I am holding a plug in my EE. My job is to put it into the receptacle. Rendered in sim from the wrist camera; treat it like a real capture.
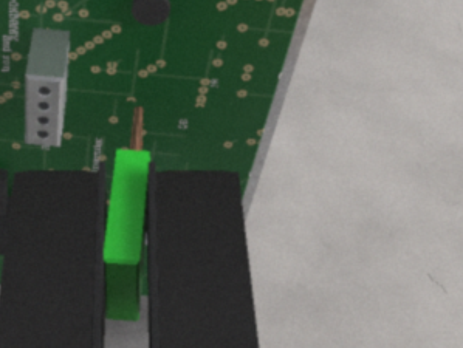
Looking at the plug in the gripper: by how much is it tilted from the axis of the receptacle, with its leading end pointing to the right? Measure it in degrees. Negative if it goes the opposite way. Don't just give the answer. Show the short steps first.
Leading end at [138, 131]
20 mm back along its center line: [123, 275]
If it were straight, that would be at [134, 276]
The difference has a component of 11.0 px to the left
At about 9.78 px/mm, that's 11.0 / 9.78 = 1.1 mm
Its tail end leans asin(1.1 / 20) = 3° that way, so its leading end points to the right
Final answer: 3

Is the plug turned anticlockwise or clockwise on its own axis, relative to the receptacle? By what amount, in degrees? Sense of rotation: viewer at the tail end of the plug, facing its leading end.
5 degrees anticlockwise
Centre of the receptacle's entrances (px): [43, 114]
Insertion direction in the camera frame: [0.03, -0.70, 0.72]
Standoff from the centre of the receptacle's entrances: 1.7 mm
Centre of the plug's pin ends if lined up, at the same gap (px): [41, 124]
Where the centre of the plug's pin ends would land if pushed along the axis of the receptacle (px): [138, 121]
